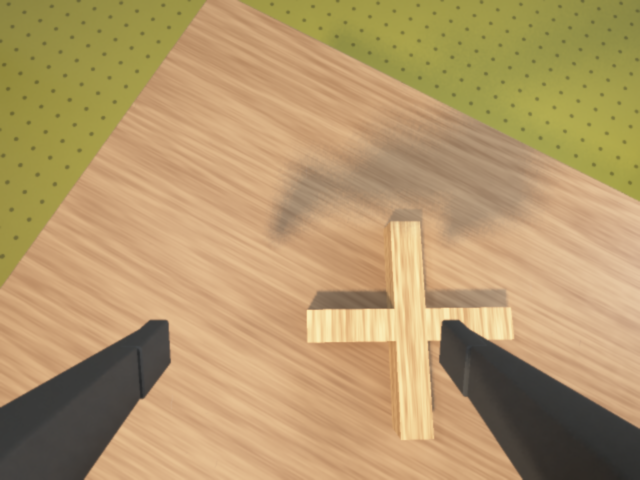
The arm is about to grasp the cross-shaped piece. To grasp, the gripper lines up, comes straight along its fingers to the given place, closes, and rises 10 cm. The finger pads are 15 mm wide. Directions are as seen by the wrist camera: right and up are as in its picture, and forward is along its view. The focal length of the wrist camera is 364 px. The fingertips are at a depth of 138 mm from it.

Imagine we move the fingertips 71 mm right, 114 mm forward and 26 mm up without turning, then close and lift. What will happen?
It's held firmly, and lifts cleanly.

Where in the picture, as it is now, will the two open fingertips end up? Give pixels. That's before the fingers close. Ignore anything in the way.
(341, 257) and (487, 258)

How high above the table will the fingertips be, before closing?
9 mm
